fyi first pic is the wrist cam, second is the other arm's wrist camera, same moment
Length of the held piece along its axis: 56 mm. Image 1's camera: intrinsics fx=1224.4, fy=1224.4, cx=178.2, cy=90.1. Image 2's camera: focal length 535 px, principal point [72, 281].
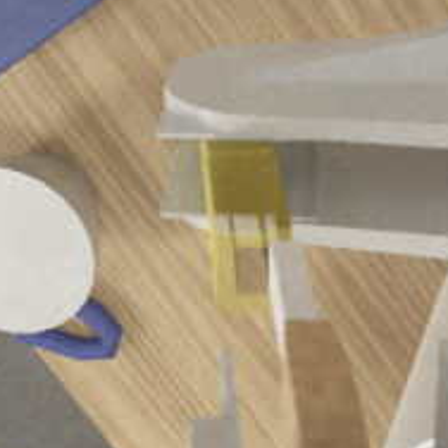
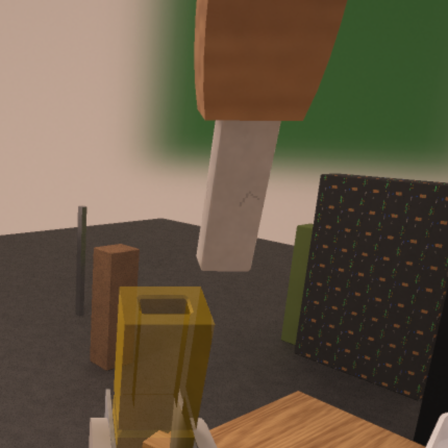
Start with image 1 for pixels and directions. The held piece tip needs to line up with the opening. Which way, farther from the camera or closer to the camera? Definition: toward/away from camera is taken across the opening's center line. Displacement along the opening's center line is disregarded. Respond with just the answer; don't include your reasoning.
Farther
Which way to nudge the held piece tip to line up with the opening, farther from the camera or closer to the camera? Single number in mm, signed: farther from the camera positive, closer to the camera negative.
+5
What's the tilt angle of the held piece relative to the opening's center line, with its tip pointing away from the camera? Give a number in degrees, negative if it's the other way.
0
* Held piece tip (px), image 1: [284, 263]
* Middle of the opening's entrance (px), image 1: [254, 272]
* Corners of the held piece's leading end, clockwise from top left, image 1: [269, 240], [300, 239], [299, 286], [268, 286]
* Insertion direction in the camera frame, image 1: [-0.03, -0.40, 0.92]
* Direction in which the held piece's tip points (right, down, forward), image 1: [-0.03, -0.40, 0.92]
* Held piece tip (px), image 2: [222, 264]
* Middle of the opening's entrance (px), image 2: [164, 304]
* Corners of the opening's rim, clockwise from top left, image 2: [139, 296], [186, 296], [191, 312], [142, 312]
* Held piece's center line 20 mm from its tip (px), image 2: [258, 57]
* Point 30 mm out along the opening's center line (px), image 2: [197, 9]
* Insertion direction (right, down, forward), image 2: [0.00, 0.85, 0.53]
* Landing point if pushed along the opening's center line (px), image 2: [213, 316]
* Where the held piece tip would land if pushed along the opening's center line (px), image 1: [277, 227]
